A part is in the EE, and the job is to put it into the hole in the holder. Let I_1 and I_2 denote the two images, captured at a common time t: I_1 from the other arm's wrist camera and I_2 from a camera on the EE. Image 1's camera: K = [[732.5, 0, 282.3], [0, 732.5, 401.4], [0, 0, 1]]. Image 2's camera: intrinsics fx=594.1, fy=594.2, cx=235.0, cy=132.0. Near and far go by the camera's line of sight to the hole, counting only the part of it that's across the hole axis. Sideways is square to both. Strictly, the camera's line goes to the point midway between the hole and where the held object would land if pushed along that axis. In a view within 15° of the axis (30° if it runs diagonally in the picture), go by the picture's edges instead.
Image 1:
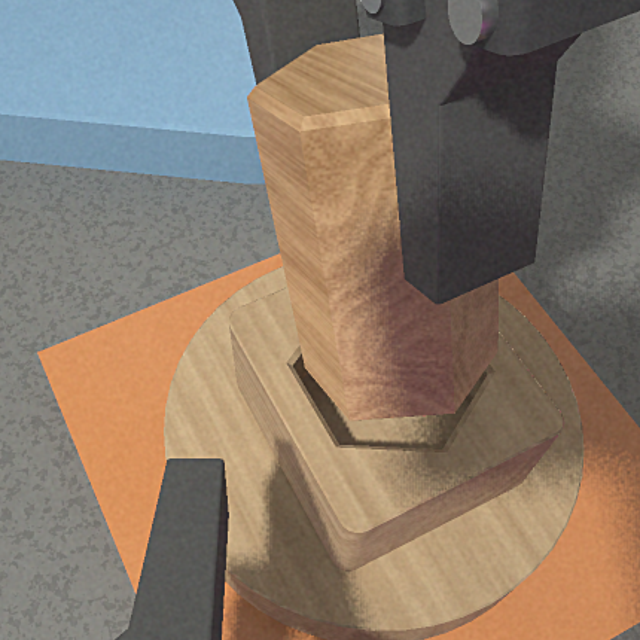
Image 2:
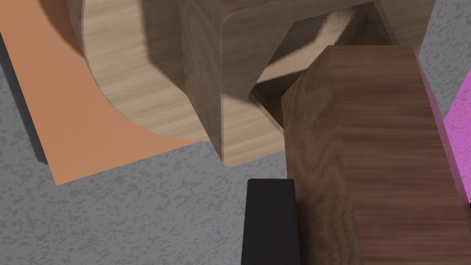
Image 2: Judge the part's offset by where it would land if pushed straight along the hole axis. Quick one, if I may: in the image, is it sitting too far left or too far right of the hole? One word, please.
right

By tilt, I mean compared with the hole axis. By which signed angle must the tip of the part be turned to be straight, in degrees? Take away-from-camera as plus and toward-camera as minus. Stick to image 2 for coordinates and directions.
-13.2°

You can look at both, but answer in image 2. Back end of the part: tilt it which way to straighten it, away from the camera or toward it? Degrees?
Away from the camera, 13.2°

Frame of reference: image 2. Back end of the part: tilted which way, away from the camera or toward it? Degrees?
Toward the camera, 13.2°

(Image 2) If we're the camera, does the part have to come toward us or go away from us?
toward us

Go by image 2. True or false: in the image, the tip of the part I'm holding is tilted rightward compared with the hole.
True

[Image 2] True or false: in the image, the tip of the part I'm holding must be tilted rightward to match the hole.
False
